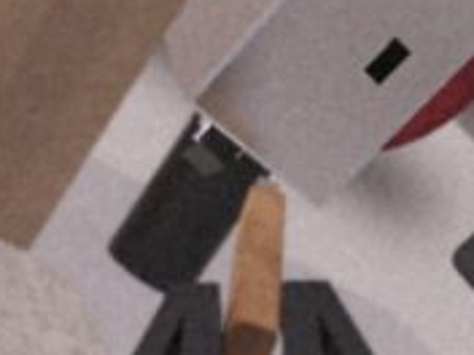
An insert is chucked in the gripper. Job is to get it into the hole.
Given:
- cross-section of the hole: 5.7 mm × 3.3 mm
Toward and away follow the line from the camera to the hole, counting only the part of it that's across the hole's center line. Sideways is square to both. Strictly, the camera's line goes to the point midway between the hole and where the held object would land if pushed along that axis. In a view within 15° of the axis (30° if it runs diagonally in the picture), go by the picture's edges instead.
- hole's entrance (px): (387, 61)
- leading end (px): (263, 196)
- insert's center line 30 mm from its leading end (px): (251, 312)
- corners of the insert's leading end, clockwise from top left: (259, 175), (279, 182), (267, 216), (247, 210)
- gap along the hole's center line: 2.7 mm
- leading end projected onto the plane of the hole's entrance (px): (259, 187)
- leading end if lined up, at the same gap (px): (393, 68)
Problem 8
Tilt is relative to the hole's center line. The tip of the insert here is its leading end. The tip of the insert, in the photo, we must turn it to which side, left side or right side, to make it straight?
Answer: left
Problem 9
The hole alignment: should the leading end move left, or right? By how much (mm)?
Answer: right, 22.5 mm
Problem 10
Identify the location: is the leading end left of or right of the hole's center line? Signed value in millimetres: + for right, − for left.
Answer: -22.5
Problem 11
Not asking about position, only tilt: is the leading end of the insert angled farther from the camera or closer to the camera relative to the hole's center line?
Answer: farther
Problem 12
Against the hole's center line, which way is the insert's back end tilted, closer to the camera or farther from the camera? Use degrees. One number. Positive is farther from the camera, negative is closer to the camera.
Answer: -8
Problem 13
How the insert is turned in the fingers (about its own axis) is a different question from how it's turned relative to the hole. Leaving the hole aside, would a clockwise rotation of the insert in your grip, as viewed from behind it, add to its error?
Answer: Yes
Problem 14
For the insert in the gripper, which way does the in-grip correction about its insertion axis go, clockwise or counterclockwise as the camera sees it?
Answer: counterclockwise
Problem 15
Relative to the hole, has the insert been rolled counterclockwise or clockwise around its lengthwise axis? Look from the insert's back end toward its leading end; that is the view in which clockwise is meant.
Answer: counterclockwise
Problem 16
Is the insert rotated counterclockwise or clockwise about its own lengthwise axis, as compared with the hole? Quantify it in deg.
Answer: counterclockwise, 26 degrees
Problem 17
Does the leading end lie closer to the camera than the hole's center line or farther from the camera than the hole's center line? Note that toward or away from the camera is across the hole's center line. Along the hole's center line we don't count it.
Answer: farther
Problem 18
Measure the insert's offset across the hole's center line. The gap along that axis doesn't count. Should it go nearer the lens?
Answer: Yes
